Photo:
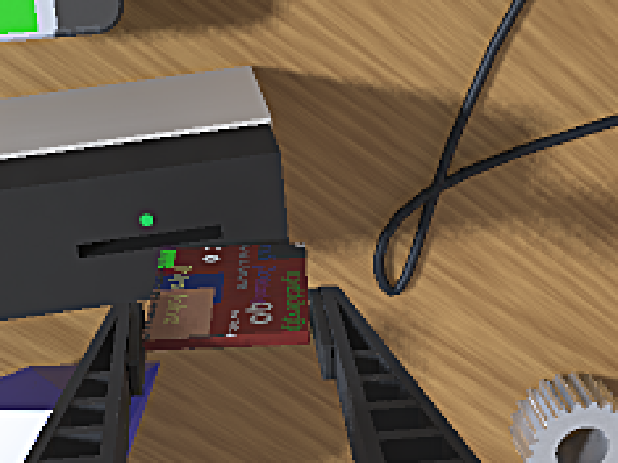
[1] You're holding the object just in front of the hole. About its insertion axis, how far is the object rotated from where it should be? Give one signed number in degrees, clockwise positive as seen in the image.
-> +2°
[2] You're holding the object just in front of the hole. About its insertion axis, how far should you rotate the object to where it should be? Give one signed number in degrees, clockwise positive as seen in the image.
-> -2°
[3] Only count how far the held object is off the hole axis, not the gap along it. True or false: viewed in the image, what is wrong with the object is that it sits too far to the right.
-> True
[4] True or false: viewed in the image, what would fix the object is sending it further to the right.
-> False
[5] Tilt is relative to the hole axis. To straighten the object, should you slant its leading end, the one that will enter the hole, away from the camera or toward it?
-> toward
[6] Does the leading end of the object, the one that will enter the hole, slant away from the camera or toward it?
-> away
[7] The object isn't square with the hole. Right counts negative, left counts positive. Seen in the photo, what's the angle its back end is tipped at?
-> 8°
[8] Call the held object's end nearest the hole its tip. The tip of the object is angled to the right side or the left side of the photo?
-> It is angled to the right side.
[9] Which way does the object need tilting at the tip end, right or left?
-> Left
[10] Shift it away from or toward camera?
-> Toward
